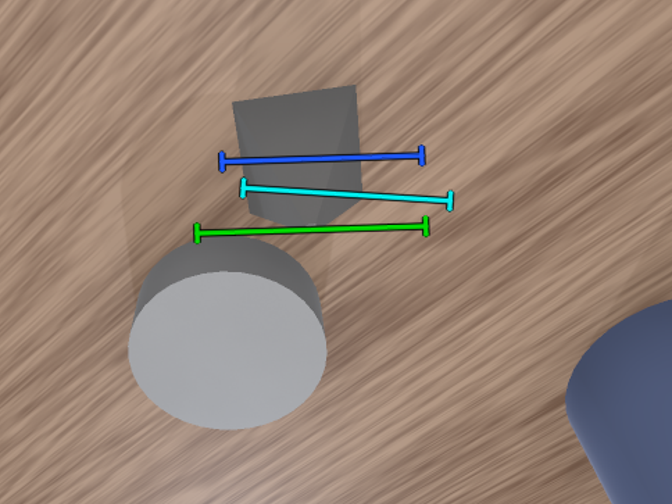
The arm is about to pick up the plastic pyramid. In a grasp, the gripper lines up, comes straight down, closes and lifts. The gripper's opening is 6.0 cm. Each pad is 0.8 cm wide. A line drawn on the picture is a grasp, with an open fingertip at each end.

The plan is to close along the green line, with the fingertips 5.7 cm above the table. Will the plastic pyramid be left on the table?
Yes.
